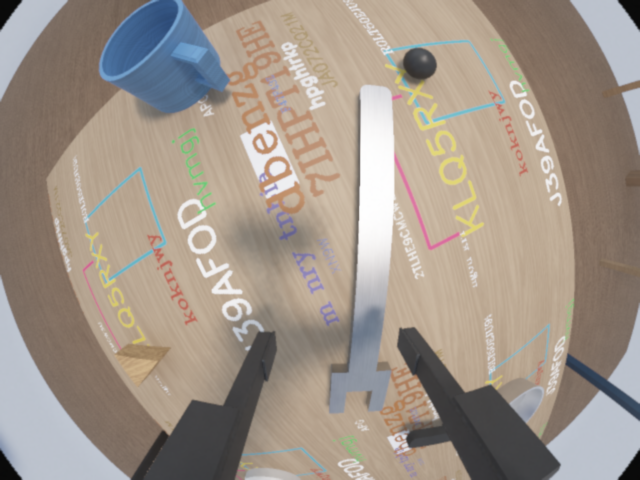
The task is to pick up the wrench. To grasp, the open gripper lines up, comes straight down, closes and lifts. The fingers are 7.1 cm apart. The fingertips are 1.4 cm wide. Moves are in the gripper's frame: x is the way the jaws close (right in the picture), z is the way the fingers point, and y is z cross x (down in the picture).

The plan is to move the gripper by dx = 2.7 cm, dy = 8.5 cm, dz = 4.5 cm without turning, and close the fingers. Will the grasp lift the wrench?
No

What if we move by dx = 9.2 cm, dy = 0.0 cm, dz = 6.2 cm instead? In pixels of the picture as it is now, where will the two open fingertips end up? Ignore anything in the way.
(398, 298) and (467, 291)

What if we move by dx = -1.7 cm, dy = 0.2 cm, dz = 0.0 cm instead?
(248, 342) and (369, 342)
